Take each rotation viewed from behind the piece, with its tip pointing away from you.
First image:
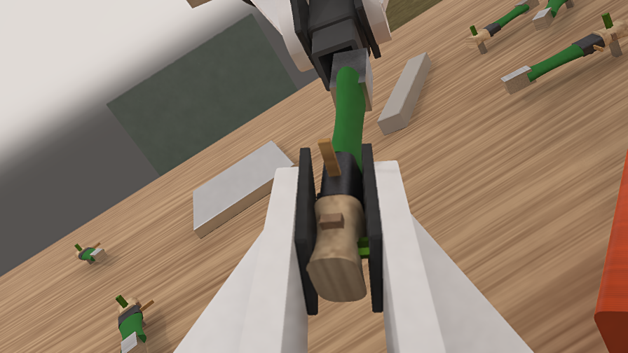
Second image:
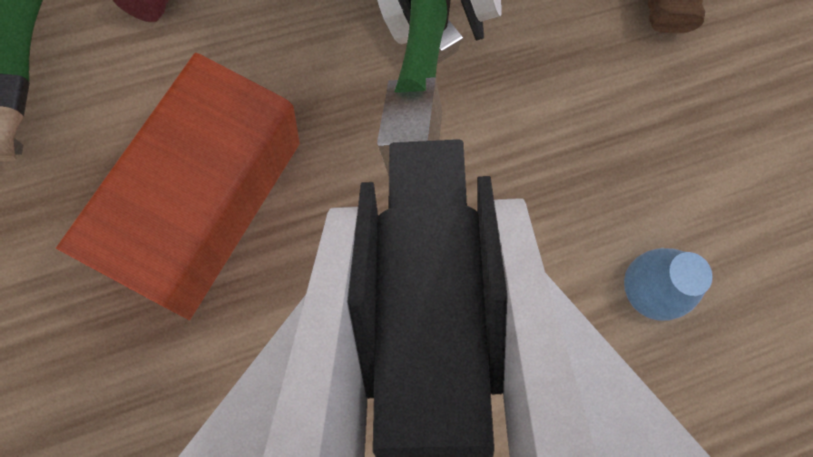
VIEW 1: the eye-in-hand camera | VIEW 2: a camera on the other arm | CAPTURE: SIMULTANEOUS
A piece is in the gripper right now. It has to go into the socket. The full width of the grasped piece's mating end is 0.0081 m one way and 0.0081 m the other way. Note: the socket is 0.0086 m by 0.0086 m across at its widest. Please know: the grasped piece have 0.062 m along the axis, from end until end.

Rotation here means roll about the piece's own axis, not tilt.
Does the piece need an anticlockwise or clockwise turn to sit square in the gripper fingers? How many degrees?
Clockwise, 9.8 degrees
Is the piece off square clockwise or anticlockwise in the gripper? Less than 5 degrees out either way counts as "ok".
Anticlockwise
